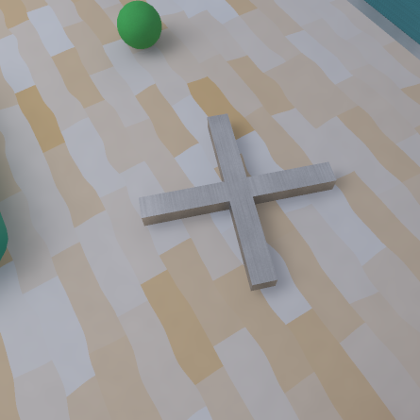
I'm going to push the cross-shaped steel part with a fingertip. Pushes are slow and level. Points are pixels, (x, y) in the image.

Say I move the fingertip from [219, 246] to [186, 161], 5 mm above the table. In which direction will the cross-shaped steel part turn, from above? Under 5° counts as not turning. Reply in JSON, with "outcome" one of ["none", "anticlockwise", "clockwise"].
{"outcome": "clockwise"}
